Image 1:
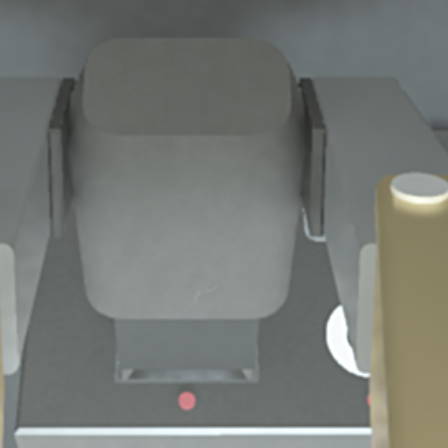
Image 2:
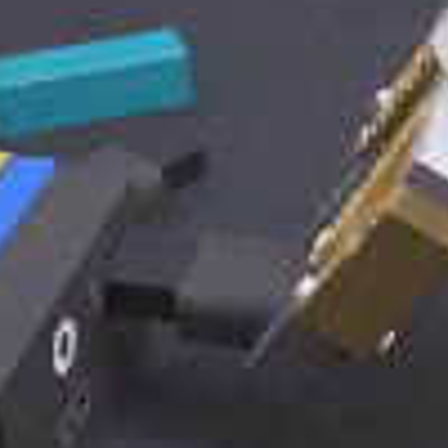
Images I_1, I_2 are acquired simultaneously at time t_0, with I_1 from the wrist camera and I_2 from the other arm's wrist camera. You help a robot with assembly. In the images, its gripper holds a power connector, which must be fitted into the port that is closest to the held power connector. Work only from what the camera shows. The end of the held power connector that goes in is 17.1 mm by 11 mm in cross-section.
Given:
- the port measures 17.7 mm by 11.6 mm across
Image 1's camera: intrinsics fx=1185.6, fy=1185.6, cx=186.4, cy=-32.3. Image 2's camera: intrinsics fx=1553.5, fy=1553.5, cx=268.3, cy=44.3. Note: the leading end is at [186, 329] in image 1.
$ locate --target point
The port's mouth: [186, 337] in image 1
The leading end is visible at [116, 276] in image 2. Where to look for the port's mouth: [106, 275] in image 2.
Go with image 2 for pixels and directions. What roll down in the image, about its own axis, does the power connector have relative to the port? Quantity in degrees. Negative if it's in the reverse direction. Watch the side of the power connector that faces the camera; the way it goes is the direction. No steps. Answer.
0
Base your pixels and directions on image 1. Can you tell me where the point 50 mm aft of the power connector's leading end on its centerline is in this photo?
[186, 100]
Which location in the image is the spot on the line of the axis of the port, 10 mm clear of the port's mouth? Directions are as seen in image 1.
[186, 301]
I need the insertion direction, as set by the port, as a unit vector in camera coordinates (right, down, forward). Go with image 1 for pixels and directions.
[0.00, 0.68, 0.74]
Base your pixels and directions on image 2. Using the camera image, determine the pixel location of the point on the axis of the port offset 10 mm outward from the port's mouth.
[151, 280]
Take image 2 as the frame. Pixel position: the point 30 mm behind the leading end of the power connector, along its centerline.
[253, 293]
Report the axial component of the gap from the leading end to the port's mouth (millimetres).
2 mm
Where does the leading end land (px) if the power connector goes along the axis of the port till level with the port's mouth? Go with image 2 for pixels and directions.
[106, 275]
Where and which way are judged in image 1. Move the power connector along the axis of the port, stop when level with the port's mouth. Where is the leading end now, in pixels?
[186, 337]
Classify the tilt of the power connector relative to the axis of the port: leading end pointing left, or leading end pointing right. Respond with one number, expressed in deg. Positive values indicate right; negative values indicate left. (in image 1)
0
